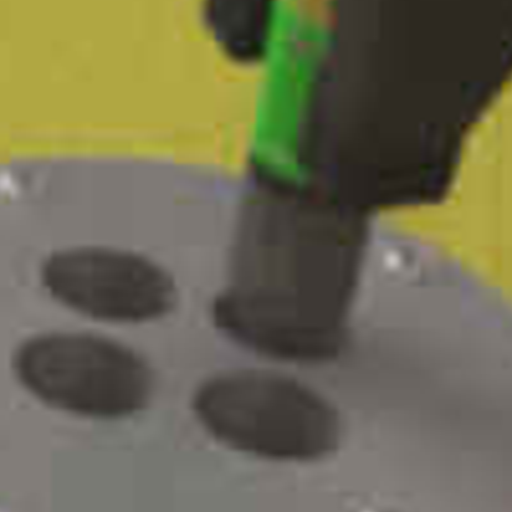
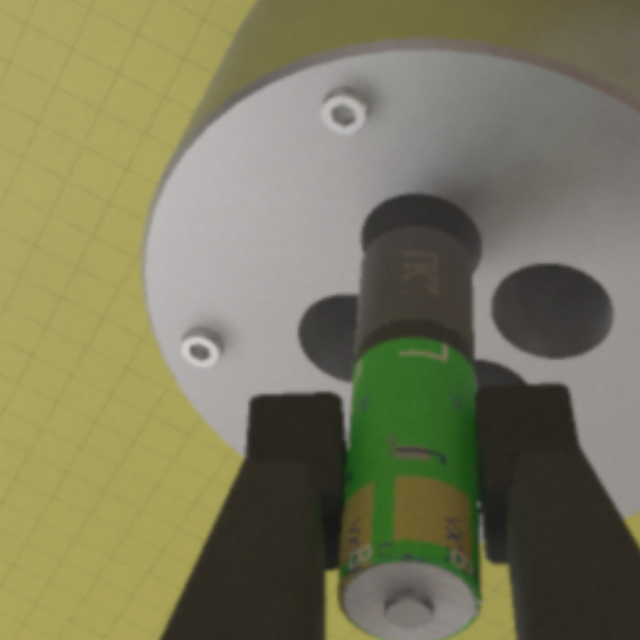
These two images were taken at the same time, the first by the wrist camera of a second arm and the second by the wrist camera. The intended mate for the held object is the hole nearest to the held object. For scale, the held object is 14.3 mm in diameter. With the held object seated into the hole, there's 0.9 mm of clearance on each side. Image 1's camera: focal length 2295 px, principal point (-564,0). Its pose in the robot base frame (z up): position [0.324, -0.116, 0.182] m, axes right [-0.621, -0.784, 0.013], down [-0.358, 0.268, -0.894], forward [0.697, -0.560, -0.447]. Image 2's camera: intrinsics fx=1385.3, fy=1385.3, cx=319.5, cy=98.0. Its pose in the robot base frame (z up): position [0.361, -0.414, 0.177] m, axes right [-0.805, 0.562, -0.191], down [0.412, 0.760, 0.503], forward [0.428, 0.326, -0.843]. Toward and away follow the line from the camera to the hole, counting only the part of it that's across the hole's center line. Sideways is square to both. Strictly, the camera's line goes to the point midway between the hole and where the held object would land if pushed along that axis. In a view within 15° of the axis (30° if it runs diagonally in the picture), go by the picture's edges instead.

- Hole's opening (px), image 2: (421,244)
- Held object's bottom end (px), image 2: (416,267)
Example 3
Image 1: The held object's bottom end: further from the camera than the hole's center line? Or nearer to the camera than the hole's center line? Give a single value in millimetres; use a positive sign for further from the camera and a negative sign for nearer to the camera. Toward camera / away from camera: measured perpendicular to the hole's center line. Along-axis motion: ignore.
-0.1
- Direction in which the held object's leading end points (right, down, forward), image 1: [0.04, 0.83, 0.55]
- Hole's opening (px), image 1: (282,321)
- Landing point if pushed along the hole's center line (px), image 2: (421,245)
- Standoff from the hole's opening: 4.7 mm
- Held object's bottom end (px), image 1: (288,287)
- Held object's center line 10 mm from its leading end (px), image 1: (302,220)
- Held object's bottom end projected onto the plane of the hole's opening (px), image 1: (280,321)
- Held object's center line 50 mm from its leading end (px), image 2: (409,603)
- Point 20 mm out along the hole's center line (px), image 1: (314,173)
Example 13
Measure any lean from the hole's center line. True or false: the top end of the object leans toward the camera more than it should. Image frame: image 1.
True
